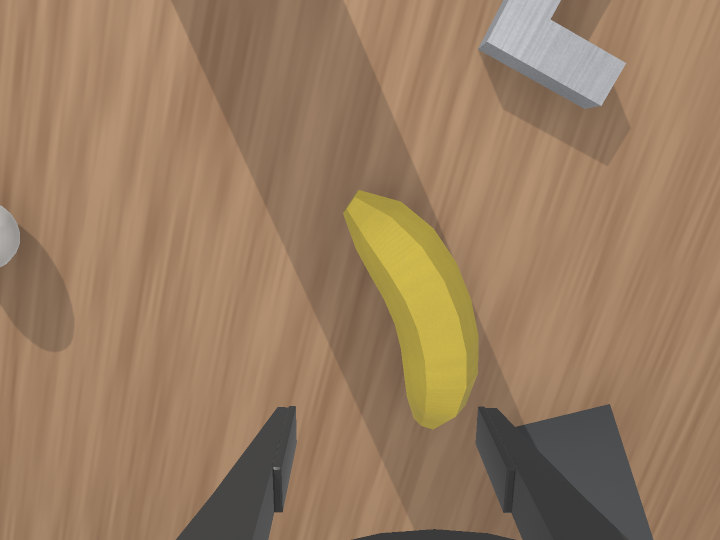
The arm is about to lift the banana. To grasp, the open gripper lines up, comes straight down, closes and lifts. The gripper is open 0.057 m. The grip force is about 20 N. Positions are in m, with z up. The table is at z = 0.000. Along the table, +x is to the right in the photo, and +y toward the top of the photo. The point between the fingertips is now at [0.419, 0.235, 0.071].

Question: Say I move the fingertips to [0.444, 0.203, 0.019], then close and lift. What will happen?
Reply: It slips out as the fingers close.

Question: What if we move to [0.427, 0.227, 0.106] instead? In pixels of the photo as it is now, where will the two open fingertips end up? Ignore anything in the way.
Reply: [315, 526] and [540, 527]
